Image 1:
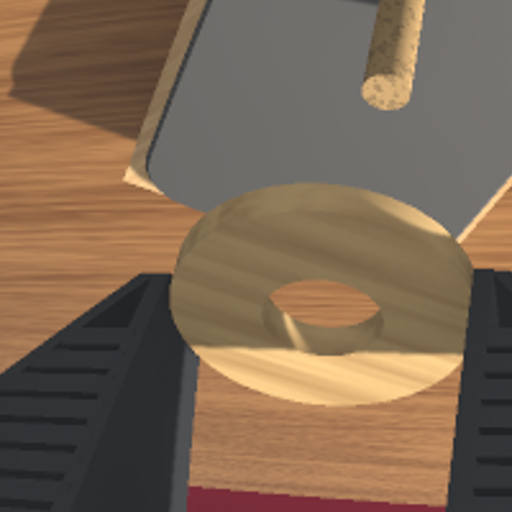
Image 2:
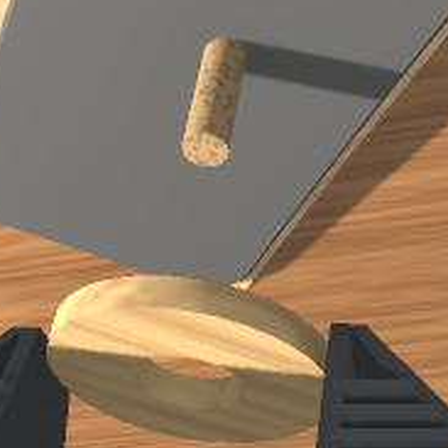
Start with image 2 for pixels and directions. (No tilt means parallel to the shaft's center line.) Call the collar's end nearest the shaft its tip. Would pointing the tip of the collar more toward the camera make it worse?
Yes
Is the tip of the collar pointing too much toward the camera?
Yes
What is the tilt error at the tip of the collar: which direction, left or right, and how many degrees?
Right, 2°
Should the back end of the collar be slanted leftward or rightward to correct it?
It should be slanted rightward.
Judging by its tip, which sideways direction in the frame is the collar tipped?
Right
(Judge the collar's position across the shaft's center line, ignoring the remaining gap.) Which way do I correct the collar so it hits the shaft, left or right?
left
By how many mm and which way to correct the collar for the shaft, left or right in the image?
3 mm left
